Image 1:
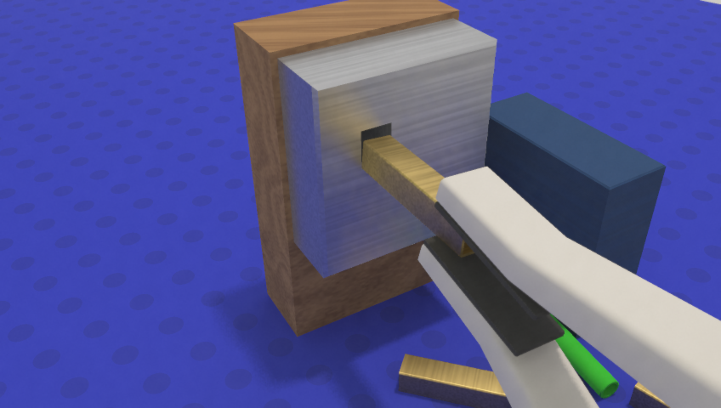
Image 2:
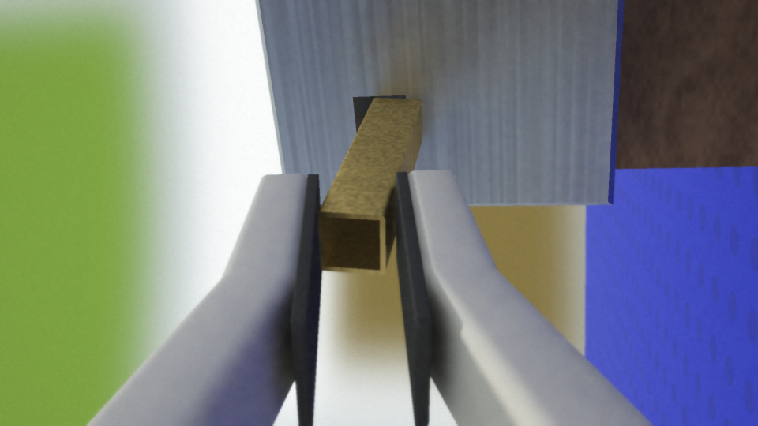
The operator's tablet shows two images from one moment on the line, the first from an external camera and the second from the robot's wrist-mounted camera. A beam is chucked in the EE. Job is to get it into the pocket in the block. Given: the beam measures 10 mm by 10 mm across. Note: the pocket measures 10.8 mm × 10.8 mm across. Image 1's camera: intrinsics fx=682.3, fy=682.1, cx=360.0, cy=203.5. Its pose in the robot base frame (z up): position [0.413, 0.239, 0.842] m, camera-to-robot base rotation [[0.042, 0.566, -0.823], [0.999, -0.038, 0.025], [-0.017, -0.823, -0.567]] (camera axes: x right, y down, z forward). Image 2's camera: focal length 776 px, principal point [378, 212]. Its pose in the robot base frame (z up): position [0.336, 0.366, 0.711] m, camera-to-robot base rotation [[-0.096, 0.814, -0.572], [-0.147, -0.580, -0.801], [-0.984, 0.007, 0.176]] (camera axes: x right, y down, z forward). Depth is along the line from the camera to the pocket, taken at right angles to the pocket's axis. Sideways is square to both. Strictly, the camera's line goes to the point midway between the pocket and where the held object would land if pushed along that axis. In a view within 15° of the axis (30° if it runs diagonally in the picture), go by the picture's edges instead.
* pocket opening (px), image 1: [376, 142]
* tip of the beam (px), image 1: [376, 152]
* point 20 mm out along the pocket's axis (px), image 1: [412, 171]
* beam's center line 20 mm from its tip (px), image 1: [412, 182]
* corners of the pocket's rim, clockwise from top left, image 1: [360, 131], [391, 122], [391, 153], [361, 162]
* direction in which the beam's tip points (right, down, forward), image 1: [-0.50, -0.49, 0.72]
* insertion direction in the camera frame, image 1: [-0.50, -0.49, 0.72]
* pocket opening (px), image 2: [381, 121]
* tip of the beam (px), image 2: [397, 121]
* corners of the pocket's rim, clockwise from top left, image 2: [352, 97], [405, 95], [409, 145], [357, 146]
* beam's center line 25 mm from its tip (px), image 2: [378, 172]
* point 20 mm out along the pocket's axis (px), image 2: [364, 160]
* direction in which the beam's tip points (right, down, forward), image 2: [0.15, -0.46, 0.88]
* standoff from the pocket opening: 0.1 mm
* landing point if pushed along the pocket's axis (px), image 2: [397, 121]
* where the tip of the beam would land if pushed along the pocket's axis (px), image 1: [376, 152]
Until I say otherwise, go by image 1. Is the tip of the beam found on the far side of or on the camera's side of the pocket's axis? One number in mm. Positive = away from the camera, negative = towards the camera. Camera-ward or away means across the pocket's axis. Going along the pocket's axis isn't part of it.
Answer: 2.4
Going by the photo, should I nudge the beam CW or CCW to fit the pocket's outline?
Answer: Nudge it 4.3° CCW.
